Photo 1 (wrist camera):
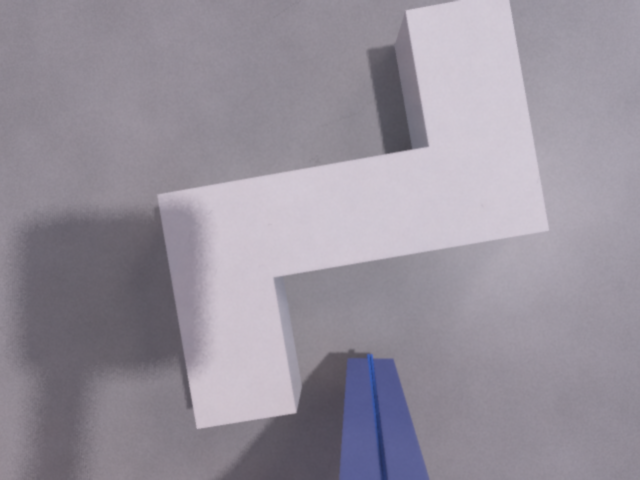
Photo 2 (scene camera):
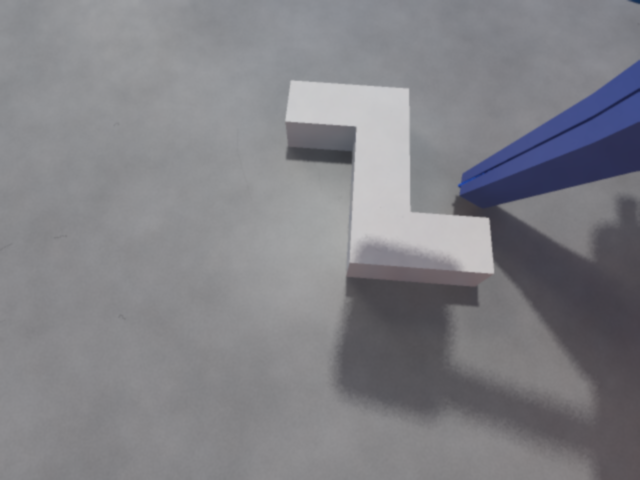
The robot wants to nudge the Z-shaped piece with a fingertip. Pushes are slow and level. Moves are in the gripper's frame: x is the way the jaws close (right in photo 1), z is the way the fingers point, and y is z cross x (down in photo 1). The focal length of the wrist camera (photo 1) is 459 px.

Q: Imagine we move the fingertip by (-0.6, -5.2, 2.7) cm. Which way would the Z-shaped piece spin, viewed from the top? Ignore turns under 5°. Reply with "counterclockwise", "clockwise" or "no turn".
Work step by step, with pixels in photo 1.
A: The push goes from (368, 375) to (345, 166).
In photo 1, it goes mostly up.
The center of mass is at (349, 214).
The push's line passes through the center of mass.
Pushing up, through the center of mass, slides it with almost no turn.
Answer: no turn

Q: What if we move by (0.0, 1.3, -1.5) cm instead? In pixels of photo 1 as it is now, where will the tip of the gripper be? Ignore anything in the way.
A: (371, 453)

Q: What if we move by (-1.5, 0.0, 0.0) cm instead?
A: (315, 375)
